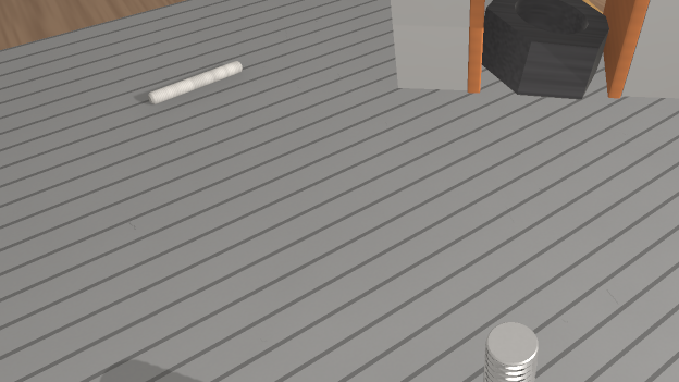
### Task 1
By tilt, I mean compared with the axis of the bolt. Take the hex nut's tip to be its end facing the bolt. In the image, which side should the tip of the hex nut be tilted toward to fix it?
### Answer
Right
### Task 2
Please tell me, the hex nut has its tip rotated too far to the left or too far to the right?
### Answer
Too far to the left.
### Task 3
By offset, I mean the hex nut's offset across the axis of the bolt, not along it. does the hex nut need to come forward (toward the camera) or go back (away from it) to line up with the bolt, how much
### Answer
forward, 3 mm
